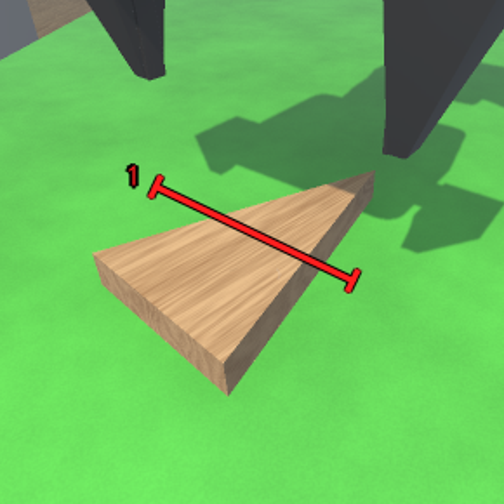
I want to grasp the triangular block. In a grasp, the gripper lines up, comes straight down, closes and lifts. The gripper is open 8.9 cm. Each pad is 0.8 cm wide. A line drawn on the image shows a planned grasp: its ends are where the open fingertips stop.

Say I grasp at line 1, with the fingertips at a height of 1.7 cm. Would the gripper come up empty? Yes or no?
Yes
